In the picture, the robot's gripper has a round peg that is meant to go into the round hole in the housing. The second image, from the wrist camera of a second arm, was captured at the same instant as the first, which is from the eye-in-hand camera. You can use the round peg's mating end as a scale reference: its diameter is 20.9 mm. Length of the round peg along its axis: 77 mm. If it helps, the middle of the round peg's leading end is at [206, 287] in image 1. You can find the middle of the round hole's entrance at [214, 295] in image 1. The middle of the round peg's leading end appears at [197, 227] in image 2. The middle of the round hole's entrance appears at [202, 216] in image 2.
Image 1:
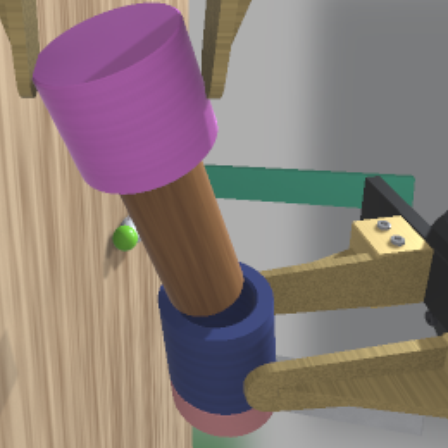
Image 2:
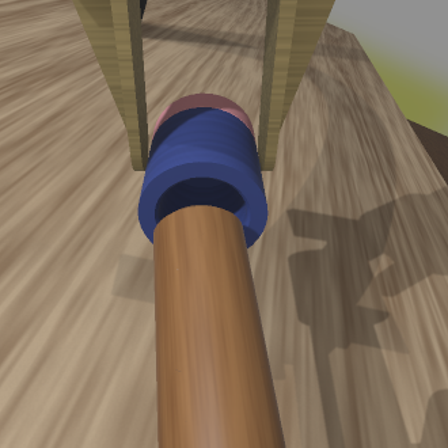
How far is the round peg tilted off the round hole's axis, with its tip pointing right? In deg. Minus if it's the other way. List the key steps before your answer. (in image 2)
Tip at [197, 227]
30 mm back along its center line: [211, 356]
If it were straight, that would be at [194, 339]
The difference has a component of 17.8 px right
At about 5.46 px/mm, that's 17.8 / 5.46 = 3.3 mm
Its rear end leans asin(3.3 / 30) = 6° that way, so its tip points left
Final answer: -6
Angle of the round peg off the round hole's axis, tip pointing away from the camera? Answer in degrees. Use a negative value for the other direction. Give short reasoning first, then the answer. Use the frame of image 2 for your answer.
If it were straight, the round peg would be seen about 41° from end-on
It's seen about 54° from end-on
Its rear end leans 54 - 41 = 13° away from the camera, so its tip points toward the camera
Final answer: -13
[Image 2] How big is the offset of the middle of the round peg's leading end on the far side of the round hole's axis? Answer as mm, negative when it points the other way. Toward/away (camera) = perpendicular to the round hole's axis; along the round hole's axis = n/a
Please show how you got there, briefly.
Image 2: tip at [197, 227], round hole at [202, 216]
Image 1: tip at [206, 287], round hole at [214, 295]
Let g be the gap along the axis, d the offset away from image 2's camera, and s the offset to the right in image 2
s ≈ -1.1 mm
In image 2 it looks 2.7 mm out along the axis: 0.64 g + 0.77 d + 0.01 s = 2.7
In image 1 it looks -1.9 mm across the axis (right is positive): -0.99 d + 0.15 s = -1.9
Solving: g = 2.1 mm, d = 1.8 mm
Final answer: 1.8
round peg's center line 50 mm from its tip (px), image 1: [147, 145]
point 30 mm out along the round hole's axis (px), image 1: [205, 203]
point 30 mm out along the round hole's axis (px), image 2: [200, 323]
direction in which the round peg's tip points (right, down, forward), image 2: [-0.08, -0.74, 0.67]
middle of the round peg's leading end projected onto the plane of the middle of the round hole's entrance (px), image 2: [197, 221]
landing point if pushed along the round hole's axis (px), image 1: [207, 293]
